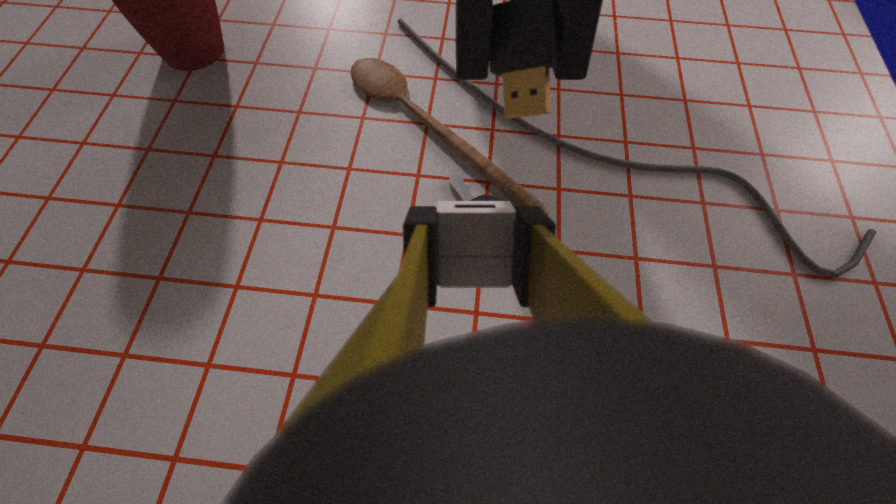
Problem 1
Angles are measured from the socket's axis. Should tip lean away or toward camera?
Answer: away
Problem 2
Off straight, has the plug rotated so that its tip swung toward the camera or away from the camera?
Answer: Toward the camera
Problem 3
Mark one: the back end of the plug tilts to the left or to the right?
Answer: left
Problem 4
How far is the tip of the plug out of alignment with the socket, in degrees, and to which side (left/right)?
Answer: 5 degrees, right
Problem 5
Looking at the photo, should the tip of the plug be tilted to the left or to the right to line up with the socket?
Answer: To the left.
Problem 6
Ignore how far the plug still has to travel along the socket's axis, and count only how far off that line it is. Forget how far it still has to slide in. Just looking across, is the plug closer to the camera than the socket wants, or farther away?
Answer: closer
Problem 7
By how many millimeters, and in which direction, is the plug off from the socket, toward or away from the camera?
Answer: 4.4 mm toward the camera
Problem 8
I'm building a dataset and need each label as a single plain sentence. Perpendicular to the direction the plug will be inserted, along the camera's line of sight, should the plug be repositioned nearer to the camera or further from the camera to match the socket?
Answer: It should be repositioned further from the camera.
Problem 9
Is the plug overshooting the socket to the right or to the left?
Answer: right
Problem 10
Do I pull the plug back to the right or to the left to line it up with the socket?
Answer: left
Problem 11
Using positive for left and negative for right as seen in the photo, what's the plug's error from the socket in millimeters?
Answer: -14.2 mm
